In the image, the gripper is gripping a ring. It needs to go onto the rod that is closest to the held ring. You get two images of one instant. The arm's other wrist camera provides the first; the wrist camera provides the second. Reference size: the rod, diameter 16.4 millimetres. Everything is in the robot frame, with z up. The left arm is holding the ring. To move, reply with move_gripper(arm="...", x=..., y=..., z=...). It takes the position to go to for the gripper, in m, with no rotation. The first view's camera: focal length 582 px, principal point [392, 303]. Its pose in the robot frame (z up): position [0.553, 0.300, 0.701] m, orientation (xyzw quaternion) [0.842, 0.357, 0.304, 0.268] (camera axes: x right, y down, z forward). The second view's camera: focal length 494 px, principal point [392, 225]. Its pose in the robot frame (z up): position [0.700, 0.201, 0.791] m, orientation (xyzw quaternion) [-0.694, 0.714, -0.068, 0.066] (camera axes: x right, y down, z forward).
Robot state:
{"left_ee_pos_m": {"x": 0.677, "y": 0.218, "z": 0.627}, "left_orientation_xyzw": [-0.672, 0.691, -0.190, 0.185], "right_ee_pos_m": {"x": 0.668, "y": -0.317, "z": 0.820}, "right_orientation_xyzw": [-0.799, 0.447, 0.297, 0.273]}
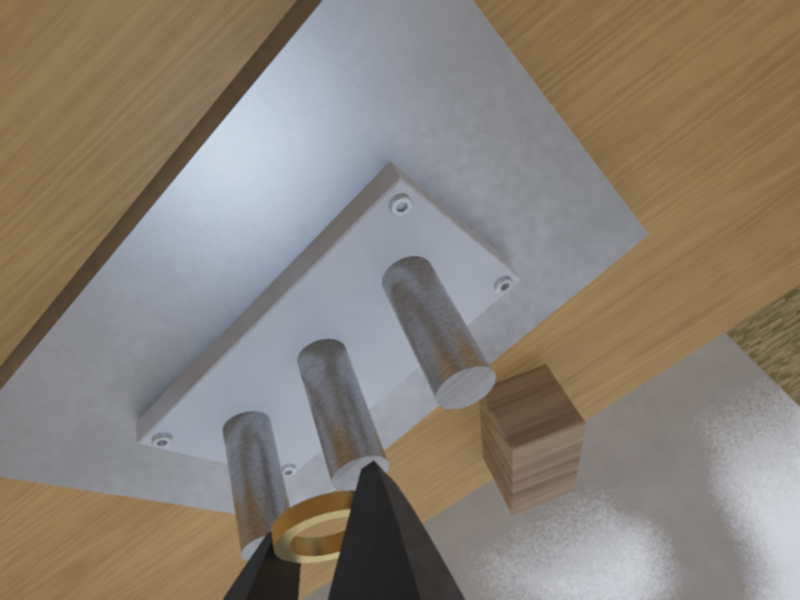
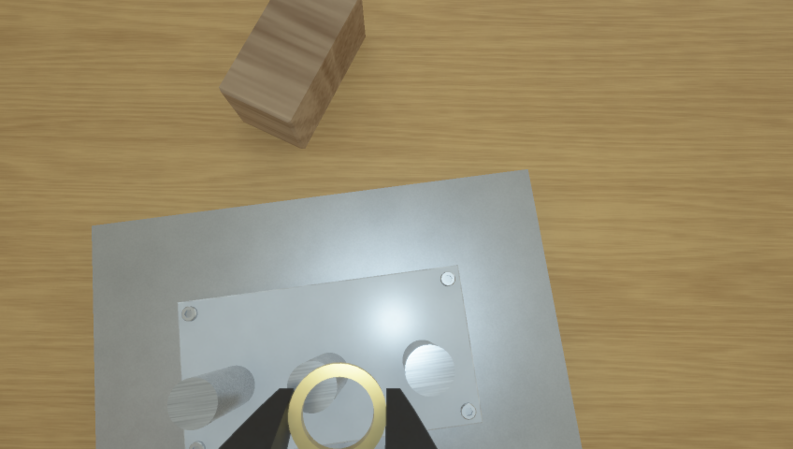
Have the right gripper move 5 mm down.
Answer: move_gripper(arm="right", x=0.668, y=-0.317, z=0.815)

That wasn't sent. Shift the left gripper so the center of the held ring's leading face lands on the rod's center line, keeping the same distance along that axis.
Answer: move_gripper(arm="left", x=0.683, y=0.228, z=0.627)
